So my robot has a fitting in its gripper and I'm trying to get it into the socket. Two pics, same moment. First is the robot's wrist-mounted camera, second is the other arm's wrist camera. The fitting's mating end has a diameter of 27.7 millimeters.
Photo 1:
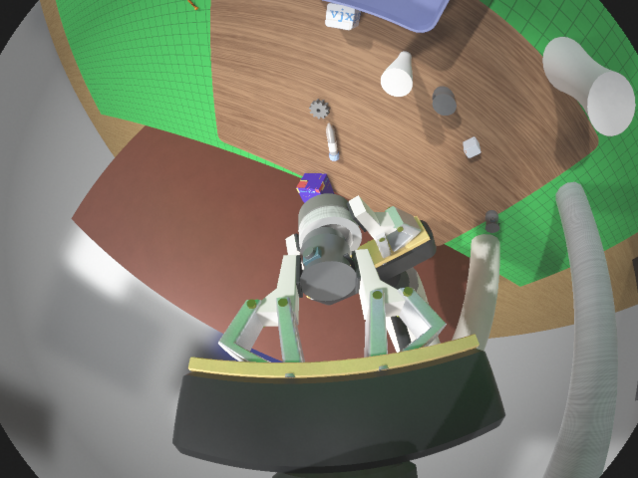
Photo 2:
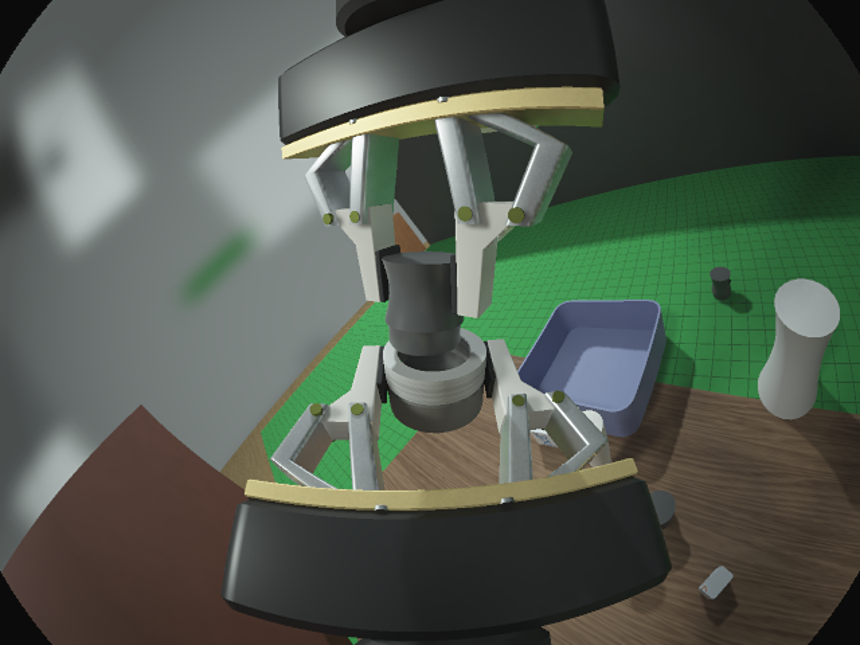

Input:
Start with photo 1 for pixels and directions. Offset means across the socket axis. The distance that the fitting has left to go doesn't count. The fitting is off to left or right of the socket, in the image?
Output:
Left
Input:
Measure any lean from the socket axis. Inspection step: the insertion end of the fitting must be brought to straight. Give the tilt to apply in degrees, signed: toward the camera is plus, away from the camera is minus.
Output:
7.1°
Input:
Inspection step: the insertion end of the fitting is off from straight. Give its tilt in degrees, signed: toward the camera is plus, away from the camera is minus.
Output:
-7.1°
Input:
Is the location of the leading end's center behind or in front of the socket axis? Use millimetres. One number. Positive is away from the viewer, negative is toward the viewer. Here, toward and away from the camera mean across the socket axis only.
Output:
-0.9
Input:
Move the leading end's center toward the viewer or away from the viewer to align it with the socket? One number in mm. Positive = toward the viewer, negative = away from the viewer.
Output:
-0.9
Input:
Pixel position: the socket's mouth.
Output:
(330, 241)
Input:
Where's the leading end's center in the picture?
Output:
(323, 244)
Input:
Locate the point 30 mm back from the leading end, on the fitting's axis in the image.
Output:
(328, 278)
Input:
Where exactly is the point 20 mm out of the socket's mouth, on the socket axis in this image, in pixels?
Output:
(335, 265)
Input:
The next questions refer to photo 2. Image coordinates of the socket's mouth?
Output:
(434, 349)
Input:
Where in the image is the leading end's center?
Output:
(424, 341)
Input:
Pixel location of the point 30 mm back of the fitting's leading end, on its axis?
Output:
(424, 265)
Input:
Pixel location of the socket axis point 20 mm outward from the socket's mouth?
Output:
(432, 302)
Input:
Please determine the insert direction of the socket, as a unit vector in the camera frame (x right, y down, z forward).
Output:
[0.04, 0.89, 0.46]
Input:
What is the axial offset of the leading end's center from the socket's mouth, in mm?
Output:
2.2 mm
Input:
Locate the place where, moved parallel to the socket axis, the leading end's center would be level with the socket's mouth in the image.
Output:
(424, 345)
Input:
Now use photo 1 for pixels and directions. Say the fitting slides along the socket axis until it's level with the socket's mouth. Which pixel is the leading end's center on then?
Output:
(323, 242)
